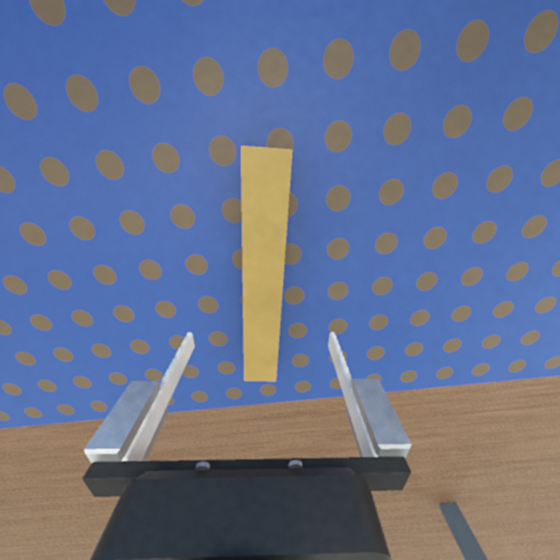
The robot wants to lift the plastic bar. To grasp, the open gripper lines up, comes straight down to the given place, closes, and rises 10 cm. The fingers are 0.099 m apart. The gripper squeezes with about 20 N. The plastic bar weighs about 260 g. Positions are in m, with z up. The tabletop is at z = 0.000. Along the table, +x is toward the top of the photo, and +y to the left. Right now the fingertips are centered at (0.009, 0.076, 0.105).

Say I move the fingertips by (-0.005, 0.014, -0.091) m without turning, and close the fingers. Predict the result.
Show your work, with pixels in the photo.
Open fingertips: (208, 288) and (297, 288)
Their height above the table: 0.013 m
Way in: clear.
The fingers overlap it by 0.013 m from their tips.
Width at the pads: 0.041 m
Once gripped, the pads press on it head-on.
Weight: about 260 g
Center of mass: (263, 286), 0.003 m horizontally from the middle of where it's gripped
The pads can hold that.
Answer: It's held firmly, and lifts cleanly.

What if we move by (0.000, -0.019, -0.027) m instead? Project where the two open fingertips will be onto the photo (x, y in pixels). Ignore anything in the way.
(226, 318) and (343, 317)

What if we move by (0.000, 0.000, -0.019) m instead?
(202, 323) and (324, 323)
